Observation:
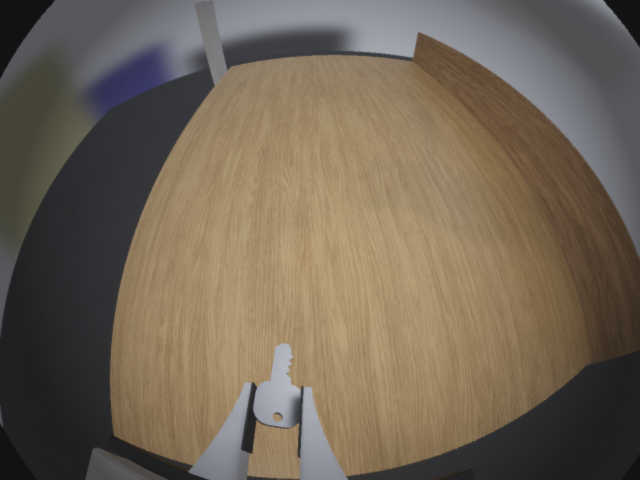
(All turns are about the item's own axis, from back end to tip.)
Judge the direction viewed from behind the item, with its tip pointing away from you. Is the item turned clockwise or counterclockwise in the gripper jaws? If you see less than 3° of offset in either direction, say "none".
Clockwise
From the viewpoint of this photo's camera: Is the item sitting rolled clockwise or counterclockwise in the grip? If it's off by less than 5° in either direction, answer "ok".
Clockwise
